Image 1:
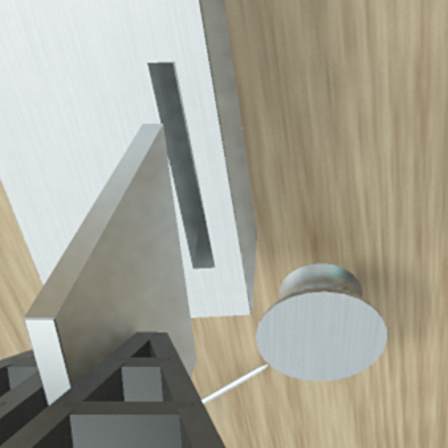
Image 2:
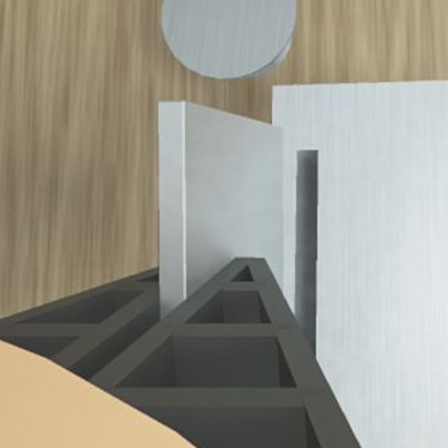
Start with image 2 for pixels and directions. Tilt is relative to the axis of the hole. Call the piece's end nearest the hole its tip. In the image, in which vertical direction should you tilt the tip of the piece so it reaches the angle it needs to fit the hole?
Down
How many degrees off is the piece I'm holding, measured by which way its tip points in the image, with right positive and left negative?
-3°
